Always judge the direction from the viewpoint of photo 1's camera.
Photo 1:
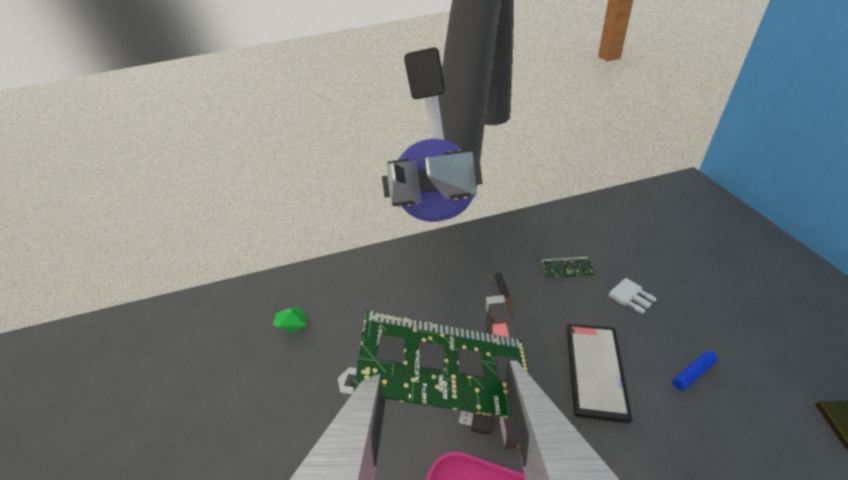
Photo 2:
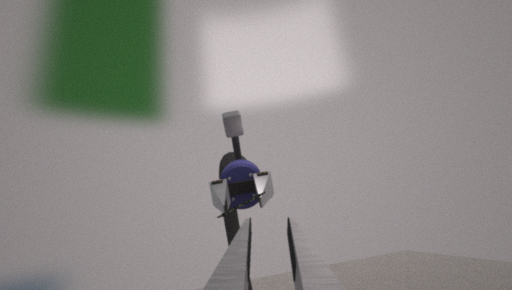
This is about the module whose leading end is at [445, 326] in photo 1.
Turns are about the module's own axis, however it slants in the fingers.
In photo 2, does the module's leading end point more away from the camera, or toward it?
Toward

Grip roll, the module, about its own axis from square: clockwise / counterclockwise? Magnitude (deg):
17° clockwise

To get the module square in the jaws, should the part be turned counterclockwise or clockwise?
Counterclockwise
